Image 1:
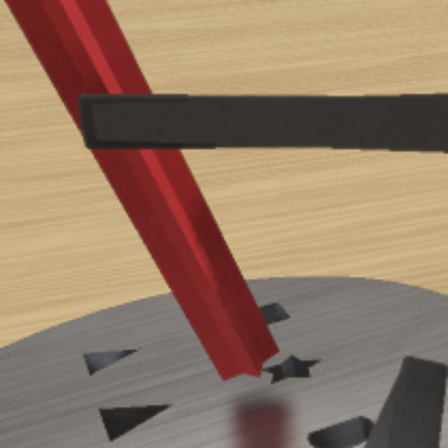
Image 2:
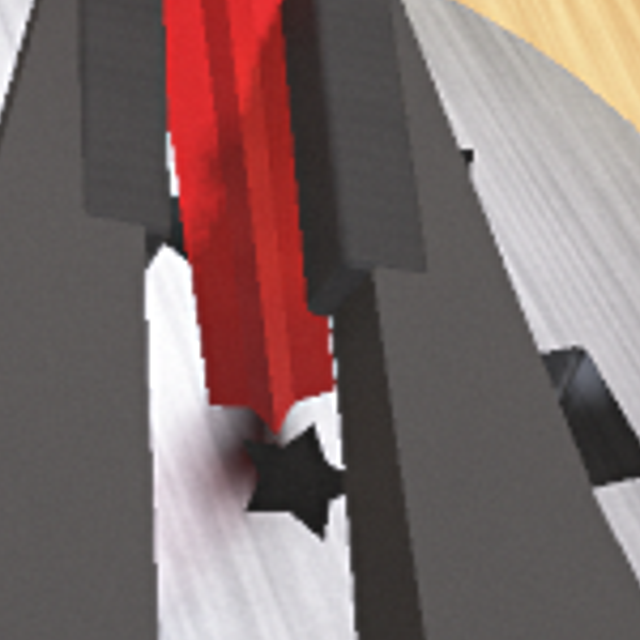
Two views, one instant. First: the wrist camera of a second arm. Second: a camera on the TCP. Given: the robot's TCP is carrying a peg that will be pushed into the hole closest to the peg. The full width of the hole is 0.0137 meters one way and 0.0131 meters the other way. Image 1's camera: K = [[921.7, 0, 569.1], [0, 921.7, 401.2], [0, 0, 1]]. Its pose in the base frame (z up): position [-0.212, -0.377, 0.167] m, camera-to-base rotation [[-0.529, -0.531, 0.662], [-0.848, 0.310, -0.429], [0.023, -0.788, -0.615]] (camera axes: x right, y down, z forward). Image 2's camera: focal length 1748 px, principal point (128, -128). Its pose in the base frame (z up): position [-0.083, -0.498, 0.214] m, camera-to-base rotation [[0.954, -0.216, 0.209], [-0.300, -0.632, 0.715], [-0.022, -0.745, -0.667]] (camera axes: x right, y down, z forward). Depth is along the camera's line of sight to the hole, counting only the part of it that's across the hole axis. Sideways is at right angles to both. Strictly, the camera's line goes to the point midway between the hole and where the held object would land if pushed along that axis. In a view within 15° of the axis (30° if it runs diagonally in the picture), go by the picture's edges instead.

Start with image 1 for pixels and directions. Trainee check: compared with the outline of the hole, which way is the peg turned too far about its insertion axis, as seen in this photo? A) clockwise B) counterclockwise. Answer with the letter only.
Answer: A
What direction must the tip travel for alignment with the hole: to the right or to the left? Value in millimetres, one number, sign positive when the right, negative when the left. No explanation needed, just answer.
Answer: 8
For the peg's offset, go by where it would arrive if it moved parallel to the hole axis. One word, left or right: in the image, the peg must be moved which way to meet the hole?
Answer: right
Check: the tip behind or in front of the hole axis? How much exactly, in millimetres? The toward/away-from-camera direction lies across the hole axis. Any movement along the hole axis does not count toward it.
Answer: in front, 2 mm
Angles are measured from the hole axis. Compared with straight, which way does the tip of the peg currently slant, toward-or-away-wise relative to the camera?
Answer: Away from the camera
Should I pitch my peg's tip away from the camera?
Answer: No.
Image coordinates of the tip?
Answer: (248, 361)
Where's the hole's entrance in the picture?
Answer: (291, 368)
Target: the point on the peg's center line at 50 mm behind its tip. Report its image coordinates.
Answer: (137, 153)
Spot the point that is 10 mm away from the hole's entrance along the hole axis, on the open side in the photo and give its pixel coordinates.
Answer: (281, 327)
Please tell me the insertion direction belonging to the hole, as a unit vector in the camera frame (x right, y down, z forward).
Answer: [0.06, 0.86, 0.51]
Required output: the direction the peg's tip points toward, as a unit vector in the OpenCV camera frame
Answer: [0.13, 0.69, 0.72]
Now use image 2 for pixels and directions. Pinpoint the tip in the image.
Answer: (269, 382)
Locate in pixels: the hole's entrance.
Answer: (298, 479)
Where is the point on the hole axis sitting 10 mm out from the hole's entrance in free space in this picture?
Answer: (316, 423)
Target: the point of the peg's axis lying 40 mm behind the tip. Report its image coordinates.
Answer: (234, 79)
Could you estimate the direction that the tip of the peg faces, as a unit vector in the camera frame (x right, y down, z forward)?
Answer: [0.12, 0.85, 0.51]
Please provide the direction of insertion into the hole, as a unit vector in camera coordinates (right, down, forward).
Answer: [-0.12, 0.77, 0.63]
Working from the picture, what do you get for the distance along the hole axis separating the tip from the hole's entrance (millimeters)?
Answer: 5 mm
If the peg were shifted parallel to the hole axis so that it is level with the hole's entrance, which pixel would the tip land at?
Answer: (261, 410)
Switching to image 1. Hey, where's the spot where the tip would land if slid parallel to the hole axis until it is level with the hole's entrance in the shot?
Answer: (253, 382)
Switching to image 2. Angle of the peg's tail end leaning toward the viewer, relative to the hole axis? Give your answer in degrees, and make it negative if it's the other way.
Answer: -3
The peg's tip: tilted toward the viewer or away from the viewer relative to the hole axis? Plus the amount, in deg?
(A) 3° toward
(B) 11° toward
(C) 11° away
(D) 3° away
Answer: A
